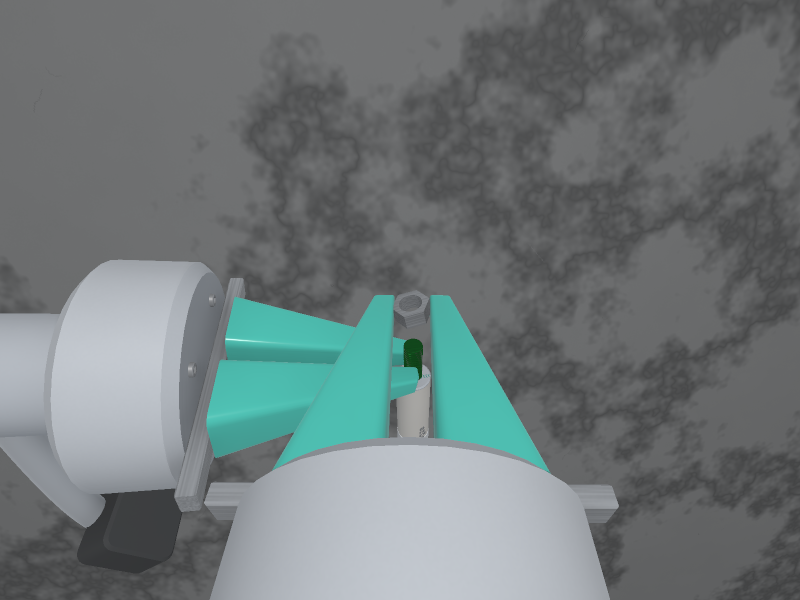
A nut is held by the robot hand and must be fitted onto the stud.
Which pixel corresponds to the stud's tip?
[413, 345]
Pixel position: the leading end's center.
[413, 315]
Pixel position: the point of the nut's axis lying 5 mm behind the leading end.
[411, 306]
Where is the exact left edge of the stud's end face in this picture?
[403, 345]
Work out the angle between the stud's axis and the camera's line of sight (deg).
42
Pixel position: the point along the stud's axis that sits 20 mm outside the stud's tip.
[413, 308]
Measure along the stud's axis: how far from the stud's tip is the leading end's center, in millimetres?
12.8 mm
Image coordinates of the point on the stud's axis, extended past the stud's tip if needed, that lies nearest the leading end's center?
[413, 322]
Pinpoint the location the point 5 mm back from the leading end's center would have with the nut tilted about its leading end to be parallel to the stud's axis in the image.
[413, 306]
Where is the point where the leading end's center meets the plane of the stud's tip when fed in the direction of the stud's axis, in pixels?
[413, 338]
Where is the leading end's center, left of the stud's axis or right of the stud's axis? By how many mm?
0.1 mm right
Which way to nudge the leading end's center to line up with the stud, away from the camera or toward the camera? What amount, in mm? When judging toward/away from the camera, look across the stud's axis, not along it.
3.8 mm toward
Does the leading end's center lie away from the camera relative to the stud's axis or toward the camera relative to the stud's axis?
Away
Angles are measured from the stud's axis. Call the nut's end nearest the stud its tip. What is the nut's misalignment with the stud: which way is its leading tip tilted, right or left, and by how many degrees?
Right, 10 degrees
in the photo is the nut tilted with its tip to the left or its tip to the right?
right
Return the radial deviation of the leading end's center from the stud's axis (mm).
3.8
